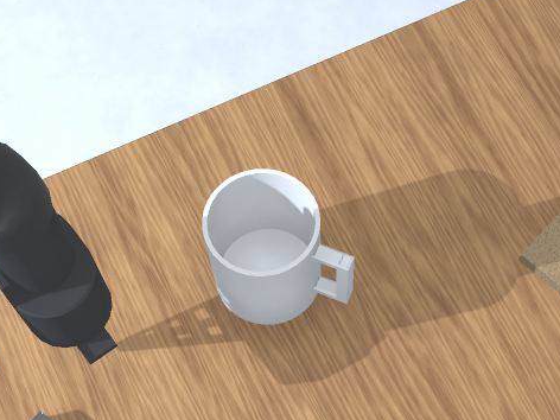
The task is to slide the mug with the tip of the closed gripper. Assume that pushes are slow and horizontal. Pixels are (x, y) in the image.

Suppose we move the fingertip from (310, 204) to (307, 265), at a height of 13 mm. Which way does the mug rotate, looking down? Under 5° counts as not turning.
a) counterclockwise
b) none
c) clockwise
c
